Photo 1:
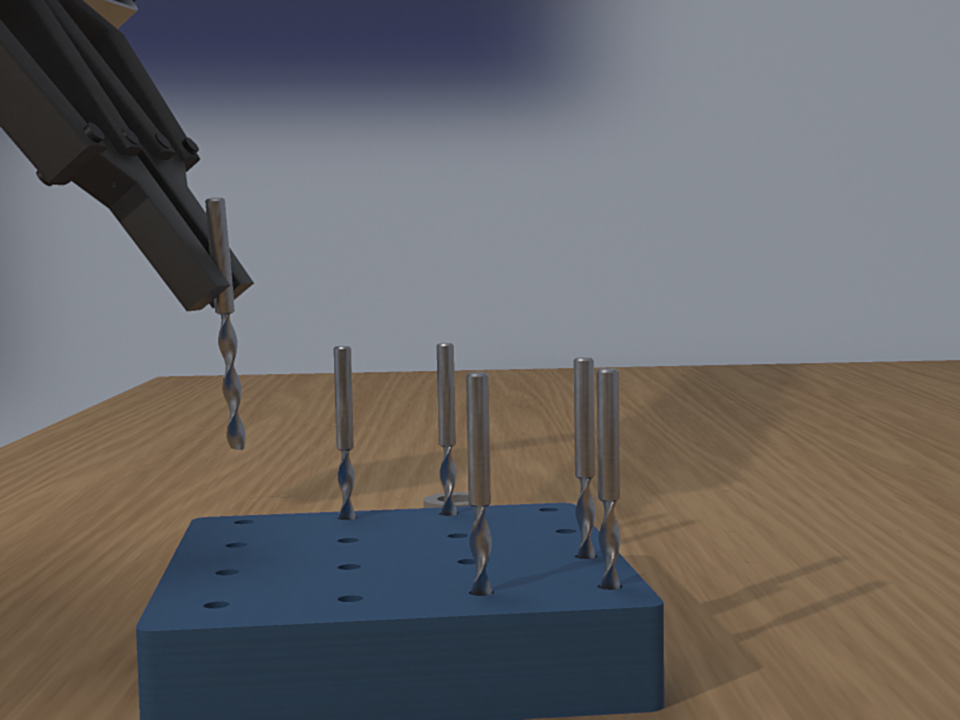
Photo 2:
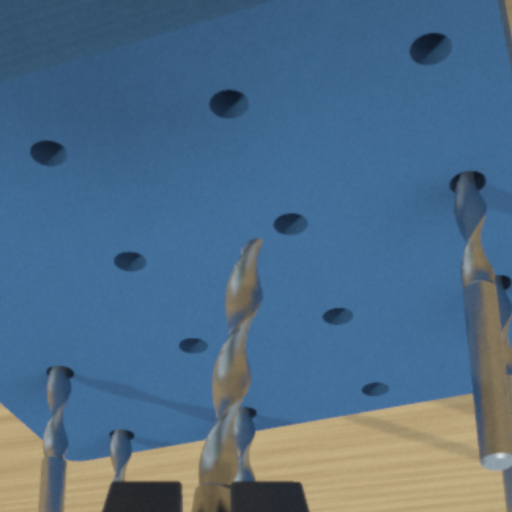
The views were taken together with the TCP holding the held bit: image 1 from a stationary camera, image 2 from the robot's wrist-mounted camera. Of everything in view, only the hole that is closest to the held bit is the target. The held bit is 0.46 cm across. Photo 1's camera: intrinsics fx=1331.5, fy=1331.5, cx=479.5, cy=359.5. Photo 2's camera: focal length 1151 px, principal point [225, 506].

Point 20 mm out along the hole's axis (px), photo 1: [233, 462]
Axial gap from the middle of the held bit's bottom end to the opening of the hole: 23 mm
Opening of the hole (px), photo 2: [229, 104]

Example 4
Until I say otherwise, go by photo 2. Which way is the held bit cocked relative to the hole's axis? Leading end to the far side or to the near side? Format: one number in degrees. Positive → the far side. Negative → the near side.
0
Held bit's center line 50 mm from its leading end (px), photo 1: [218, 240]

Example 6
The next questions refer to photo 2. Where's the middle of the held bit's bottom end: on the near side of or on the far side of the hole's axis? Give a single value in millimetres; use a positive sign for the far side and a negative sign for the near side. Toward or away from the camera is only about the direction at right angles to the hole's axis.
0

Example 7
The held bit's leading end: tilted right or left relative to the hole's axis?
Right

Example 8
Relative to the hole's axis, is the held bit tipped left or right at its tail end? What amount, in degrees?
Left, 8°
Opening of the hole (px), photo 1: [236, 545]
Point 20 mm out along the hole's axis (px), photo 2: [229, 228]
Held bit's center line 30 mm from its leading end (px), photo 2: [218, 466]
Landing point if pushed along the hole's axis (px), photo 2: [249, 103]
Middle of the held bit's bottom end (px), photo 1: [237, 448]
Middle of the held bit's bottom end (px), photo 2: [251, 247]
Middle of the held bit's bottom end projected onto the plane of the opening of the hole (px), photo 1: [240, 542]

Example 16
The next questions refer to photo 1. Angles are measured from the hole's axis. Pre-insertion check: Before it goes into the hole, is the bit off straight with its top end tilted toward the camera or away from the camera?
Its top end is tilted 7° toward the camera.

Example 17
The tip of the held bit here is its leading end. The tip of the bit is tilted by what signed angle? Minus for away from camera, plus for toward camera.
-7°
